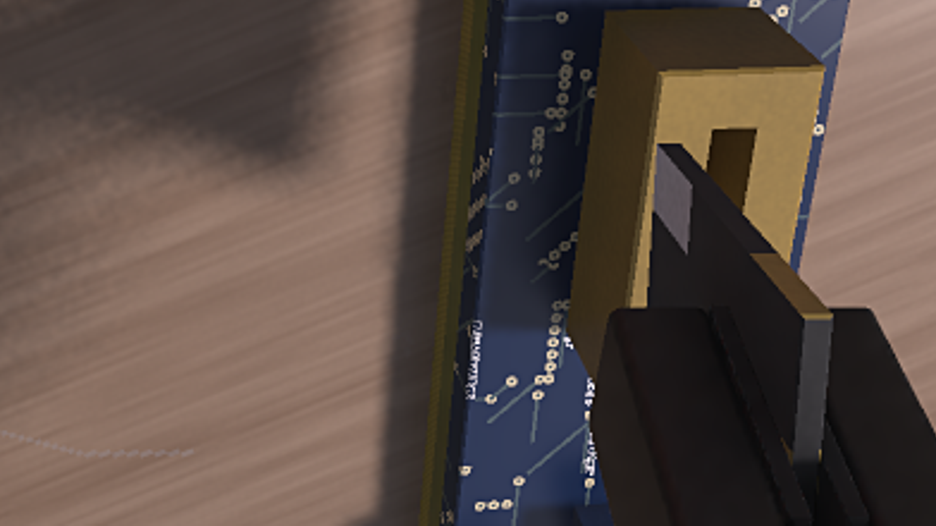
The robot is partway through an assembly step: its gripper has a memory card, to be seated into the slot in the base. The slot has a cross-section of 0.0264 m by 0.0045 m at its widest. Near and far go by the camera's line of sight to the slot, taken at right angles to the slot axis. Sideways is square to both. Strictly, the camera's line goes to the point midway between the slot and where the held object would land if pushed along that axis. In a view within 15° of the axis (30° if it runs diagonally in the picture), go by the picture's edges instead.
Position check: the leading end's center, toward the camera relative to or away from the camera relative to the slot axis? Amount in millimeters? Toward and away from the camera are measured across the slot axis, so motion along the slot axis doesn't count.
8.9 mm toward
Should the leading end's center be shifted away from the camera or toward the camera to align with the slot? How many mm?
8.9 mm away
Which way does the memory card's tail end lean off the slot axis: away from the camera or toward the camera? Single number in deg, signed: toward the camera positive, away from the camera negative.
12
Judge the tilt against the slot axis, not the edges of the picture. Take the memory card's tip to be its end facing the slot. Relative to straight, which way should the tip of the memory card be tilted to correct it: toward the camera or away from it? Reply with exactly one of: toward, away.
toward
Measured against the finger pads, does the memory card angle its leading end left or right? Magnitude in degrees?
0°
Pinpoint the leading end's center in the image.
(659, 272)
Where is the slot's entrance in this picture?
(715, 249)
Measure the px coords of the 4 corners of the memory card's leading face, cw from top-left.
(656, 142), (680, 142), (662, 397), (639, 397)
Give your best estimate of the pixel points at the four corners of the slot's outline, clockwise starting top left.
(712, 129), (757, 127), (717, 362), (675, 365)
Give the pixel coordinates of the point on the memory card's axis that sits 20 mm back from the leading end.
(739, 391)
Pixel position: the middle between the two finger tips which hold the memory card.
(726, 366)
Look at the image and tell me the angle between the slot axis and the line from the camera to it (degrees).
42
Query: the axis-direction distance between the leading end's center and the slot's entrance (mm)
8.5
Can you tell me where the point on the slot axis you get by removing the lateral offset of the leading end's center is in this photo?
(755, 303)
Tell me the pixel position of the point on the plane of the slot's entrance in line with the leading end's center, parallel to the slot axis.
(624, 219)
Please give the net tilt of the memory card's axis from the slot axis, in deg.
12
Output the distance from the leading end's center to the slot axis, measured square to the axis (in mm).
10.4
